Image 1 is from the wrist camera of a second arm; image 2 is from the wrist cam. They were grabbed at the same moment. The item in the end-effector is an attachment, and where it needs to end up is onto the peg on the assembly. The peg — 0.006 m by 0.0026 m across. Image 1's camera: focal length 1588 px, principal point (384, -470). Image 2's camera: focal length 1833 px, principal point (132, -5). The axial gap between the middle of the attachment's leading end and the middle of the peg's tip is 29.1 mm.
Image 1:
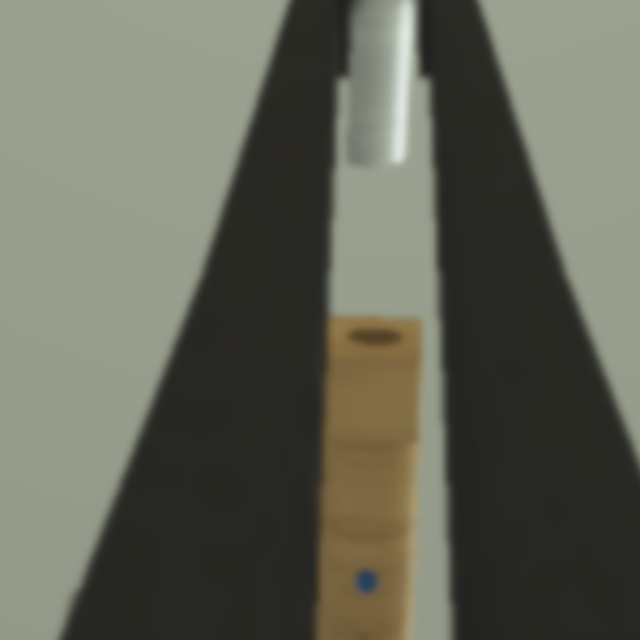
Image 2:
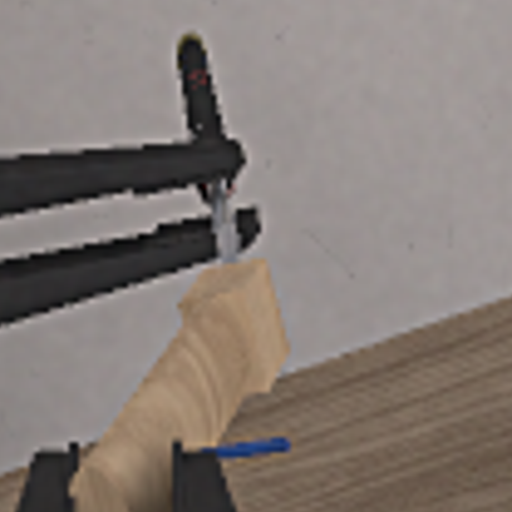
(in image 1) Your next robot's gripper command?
Tilt the attachment's tail end 17° farther from the camera, pivoting on its leading end. Roll it 11° clockwise, as seen from its tail end. Move the attachment 0.9 mm left and 0.7 mm closer to the camera. Then push it straight on.

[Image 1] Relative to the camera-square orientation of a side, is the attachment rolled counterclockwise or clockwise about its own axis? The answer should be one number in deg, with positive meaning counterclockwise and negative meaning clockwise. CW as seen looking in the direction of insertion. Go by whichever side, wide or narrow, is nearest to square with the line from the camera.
0
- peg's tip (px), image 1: (374, 156)
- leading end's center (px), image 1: (374, 336)
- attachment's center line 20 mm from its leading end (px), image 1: (369, 493)
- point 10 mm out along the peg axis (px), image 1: (371, 223)
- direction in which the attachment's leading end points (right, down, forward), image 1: [0.03, -0.98, -0.19]
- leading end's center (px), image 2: (246, 310)
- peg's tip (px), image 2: (228, 246)
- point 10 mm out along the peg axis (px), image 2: (233, 269)
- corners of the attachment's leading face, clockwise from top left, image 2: (202, 267), (266, 256), (291, 352), (227, 362)
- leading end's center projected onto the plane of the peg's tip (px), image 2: (232, 237)
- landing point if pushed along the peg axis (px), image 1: (384, 151)
